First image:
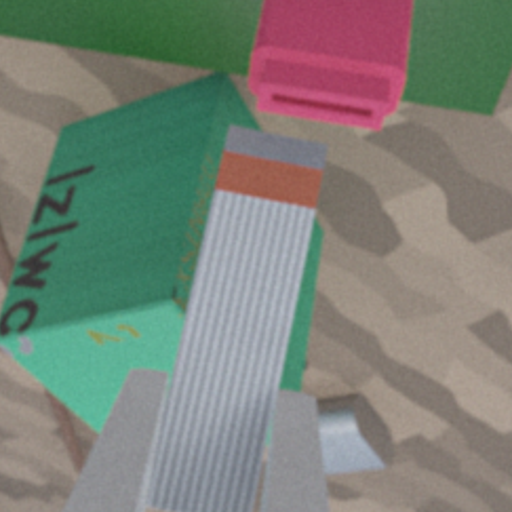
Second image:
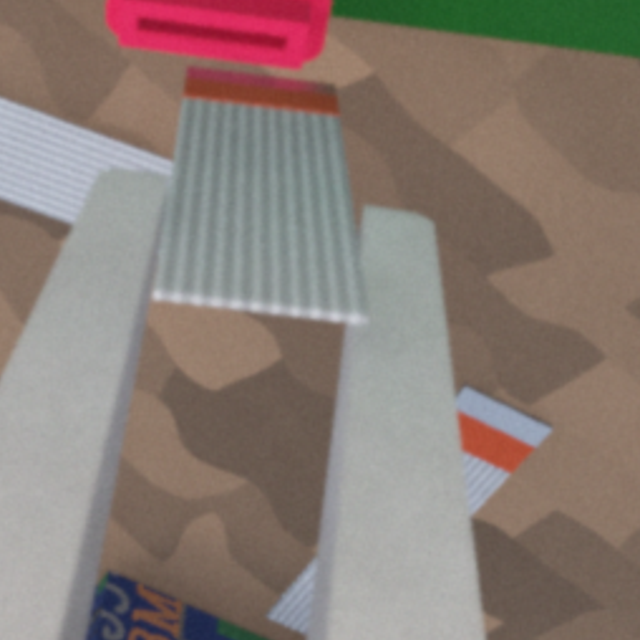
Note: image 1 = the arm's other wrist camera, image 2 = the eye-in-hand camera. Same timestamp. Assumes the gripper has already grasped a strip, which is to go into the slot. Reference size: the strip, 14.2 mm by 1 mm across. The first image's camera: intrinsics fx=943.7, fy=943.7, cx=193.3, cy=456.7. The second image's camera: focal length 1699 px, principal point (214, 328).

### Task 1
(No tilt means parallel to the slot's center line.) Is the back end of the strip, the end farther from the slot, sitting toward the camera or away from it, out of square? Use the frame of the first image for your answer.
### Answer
Away from it

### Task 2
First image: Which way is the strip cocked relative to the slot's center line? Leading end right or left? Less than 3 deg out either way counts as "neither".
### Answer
neither

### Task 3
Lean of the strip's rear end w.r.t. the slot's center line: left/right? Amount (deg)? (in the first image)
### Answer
left, 2 deg

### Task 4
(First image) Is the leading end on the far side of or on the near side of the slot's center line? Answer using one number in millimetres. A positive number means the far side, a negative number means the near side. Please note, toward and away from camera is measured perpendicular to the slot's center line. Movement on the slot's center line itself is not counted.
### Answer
-0.1

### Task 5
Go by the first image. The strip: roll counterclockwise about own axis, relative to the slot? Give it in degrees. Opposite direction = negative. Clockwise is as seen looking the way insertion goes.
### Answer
0

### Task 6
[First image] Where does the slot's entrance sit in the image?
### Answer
(321, 106)

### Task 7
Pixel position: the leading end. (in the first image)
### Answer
(278, 136)

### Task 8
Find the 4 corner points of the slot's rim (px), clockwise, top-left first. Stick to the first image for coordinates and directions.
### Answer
(272, 94), (372, 111), (370, 118), (270, 102)

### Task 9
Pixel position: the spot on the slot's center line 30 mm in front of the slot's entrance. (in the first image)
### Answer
(295, 269)

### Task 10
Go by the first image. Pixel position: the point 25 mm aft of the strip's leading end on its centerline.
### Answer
(242, 300)

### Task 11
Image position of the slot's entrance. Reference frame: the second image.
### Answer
(212, 35)

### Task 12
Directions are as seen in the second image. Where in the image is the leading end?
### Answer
(260, 79)

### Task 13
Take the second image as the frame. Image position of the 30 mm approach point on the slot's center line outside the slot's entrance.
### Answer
(180, 210)

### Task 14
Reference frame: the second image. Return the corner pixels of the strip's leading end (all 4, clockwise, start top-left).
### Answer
(187, 65), (335, 83), (333, 93), (186, 75)

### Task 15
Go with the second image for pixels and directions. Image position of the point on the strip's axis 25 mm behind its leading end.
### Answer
(260, 162)

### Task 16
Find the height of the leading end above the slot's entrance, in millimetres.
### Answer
7.2 mm

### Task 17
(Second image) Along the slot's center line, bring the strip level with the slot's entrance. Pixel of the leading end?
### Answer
(265, 42)

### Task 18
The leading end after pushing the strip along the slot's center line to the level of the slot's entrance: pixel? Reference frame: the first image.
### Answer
(285, 100)

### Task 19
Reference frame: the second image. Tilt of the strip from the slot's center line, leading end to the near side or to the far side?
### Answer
far side
